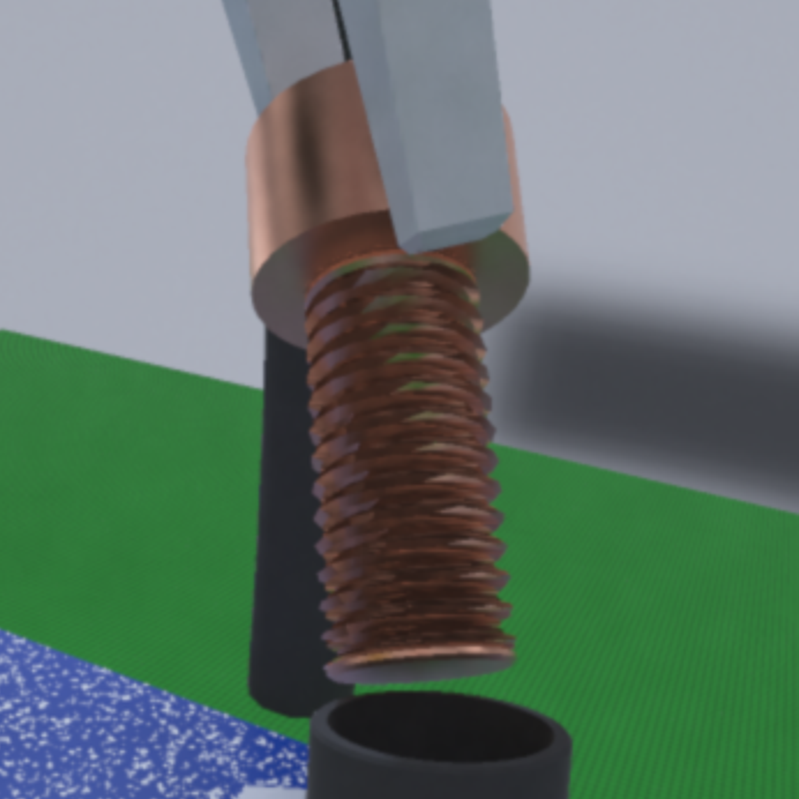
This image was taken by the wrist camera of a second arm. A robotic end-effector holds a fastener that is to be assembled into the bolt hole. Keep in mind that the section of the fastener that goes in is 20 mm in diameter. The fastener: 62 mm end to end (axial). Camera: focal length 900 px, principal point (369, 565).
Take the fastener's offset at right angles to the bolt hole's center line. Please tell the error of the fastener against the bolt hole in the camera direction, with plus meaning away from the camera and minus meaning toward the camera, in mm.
+5 mm
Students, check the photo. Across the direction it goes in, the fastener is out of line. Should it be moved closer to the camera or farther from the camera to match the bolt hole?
Closer
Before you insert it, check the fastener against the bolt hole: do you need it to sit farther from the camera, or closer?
Closer
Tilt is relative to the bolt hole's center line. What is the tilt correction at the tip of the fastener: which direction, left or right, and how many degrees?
Left, 8°
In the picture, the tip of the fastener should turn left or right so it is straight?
left
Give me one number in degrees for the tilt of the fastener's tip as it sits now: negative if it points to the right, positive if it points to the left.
-8°
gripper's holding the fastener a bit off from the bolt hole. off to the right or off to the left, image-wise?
to the left
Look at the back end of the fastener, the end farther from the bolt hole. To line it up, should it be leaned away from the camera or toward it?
Toward it
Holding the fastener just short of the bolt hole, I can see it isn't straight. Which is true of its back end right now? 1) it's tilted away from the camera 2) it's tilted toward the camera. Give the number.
1
